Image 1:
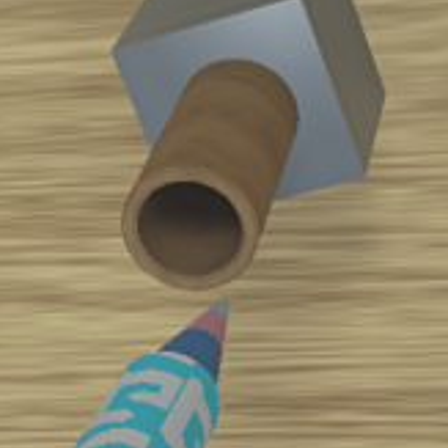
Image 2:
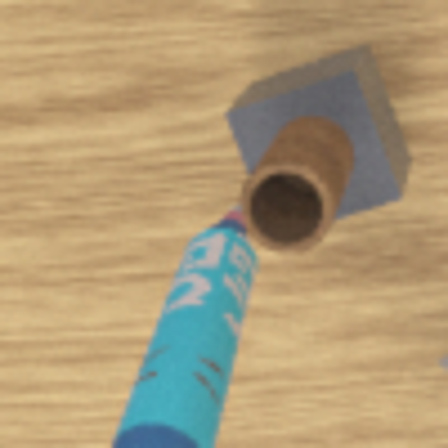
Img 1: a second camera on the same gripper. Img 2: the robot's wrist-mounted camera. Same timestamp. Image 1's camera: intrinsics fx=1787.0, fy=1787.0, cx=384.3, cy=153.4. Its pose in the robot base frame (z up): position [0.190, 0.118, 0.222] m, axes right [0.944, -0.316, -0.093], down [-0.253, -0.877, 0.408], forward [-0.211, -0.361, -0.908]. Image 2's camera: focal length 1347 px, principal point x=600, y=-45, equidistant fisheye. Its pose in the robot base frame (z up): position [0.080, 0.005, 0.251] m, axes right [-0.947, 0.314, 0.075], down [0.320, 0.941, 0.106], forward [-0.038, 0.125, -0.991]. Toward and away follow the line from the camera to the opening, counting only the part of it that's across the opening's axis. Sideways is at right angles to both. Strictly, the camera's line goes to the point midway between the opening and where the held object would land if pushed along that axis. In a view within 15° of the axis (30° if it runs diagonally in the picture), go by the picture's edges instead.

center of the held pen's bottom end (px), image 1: x=225, y=302
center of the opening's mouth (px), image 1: x=188, y=231
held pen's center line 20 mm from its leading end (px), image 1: x=170, y=396
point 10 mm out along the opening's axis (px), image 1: x=169, y=276
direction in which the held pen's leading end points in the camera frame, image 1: [0.16, -0.35, 0.92]
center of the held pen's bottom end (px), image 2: x=238, y=207
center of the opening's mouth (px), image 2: x=285, y=209
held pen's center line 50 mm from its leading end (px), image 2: x=188, y=365
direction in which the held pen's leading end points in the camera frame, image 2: [-0.14, -0.17, 0.98]
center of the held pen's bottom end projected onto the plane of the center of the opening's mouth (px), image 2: x=249, y=189
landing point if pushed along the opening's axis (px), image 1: x=240, y=259

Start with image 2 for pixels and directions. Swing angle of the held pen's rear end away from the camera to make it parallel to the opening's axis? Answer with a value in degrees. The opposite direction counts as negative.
-1

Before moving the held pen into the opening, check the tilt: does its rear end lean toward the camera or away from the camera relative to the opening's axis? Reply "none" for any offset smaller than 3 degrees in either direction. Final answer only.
none

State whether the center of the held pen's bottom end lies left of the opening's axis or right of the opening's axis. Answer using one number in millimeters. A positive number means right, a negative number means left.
-6

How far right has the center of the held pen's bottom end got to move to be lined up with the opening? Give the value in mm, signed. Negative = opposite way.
6
